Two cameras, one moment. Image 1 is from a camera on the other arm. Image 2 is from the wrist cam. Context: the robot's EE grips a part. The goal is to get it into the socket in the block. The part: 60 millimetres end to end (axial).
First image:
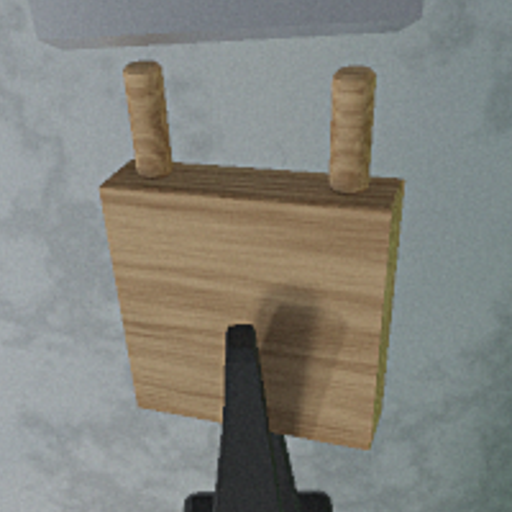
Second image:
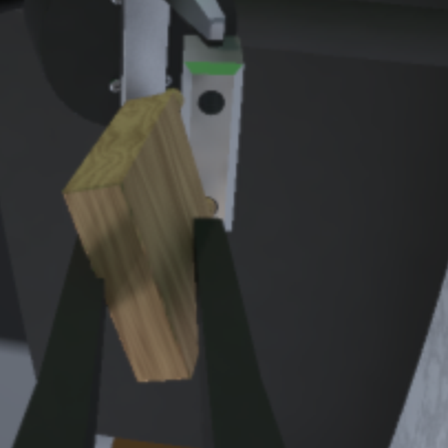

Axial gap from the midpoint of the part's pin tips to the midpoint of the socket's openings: 3.5 mm
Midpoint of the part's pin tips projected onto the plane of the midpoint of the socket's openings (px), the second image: (190, 147)
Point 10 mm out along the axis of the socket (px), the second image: (208, 175)
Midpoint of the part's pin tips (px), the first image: (243, 67)
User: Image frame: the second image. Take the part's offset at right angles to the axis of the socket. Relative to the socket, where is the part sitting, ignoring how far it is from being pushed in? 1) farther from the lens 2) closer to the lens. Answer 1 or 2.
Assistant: 2
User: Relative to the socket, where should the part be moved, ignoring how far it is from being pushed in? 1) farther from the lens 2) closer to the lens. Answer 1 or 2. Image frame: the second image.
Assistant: 1
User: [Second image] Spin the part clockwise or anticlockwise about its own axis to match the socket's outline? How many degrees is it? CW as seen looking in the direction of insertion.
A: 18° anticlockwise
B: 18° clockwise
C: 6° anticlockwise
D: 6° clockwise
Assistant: B
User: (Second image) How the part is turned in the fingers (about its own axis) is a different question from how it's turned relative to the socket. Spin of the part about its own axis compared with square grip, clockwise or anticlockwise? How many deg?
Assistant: Anticlockwise, 18°
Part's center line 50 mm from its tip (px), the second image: (142, 263)
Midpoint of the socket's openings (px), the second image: (208, 156)
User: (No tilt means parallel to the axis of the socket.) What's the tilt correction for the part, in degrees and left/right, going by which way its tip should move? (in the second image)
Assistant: 10° left
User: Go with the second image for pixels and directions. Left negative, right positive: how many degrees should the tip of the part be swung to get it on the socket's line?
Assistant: -10°
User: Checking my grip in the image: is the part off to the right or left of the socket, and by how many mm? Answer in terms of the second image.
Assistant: Left, 4.8 mm
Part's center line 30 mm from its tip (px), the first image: (251, 267)
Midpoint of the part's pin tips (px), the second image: (189, 153)
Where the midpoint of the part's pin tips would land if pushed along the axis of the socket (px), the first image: (242, 39)
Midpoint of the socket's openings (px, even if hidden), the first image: (223, 25)
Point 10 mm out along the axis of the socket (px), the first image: (228, 98)
